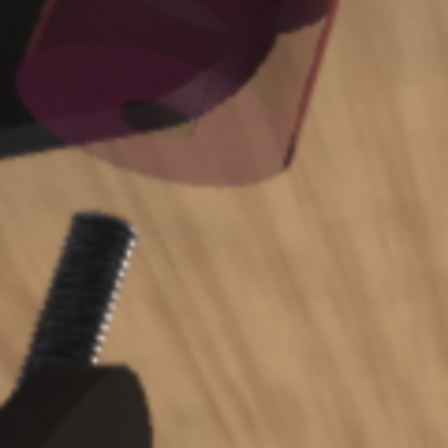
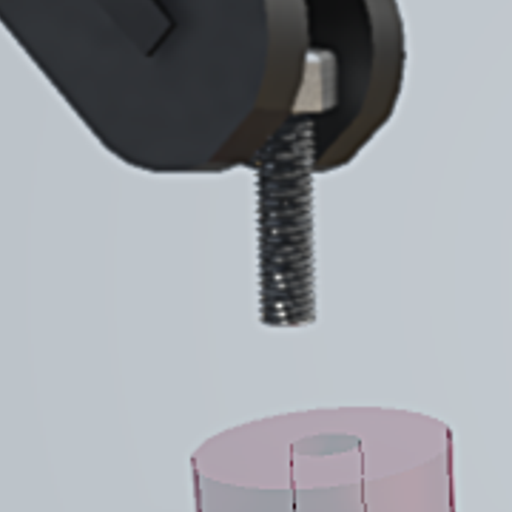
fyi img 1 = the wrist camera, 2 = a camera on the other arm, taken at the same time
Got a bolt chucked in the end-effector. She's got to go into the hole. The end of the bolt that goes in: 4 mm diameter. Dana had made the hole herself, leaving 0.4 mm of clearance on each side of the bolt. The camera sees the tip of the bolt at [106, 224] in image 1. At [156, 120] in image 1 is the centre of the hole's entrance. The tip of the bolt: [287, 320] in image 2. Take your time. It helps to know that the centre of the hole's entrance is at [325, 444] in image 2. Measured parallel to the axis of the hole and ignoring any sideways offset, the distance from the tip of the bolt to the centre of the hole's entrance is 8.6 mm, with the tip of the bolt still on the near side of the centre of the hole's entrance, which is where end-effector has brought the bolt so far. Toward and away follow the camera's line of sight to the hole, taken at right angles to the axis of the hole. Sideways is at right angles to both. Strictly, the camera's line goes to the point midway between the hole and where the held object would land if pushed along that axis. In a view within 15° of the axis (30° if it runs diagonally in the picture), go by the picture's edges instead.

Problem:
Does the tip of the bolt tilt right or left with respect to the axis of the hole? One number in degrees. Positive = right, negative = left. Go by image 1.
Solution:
-1
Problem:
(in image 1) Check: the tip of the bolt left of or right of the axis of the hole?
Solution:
Left
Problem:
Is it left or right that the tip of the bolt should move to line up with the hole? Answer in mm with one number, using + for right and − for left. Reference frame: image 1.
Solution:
0.7
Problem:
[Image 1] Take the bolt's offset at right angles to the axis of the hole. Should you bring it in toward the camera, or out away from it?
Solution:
Out away from it
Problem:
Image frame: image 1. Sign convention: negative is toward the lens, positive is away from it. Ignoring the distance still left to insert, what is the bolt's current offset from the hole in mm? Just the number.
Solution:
-3.1
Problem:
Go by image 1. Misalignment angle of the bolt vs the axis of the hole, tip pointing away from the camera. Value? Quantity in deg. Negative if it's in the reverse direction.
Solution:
-3
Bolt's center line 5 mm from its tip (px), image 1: [79, 305]
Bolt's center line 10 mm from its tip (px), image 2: [284, 180]
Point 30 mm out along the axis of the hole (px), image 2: [299, 13]
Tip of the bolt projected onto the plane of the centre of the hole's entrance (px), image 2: [295, 436]
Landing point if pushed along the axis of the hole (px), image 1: [152, 95]
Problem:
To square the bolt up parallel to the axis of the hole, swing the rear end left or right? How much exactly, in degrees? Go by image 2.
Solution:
2° left
